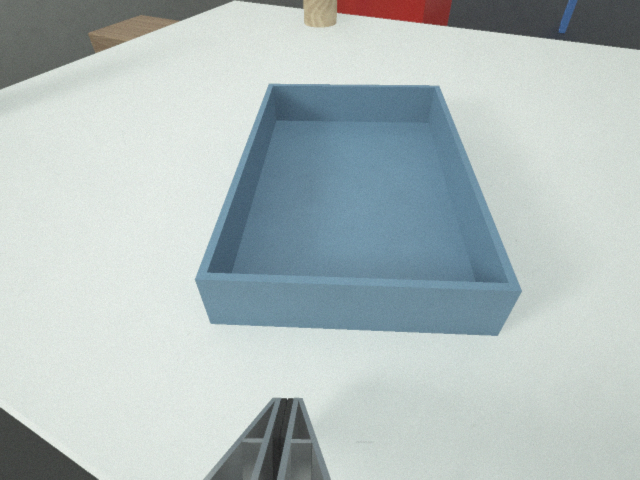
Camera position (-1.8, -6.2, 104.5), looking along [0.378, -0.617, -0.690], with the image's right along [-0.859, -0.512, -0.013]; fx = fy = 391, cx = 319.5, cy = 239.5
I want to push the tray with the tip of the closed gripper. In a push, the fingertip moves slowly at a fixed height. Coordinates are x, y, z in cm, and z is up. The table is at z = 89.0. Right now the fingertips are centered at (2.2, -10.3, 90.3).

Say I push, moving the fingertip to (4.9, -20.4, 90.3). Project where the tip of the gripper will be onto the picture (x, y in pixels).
(352, 230)

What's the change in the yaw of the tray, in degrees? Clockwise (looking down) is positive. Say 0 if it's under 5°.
0
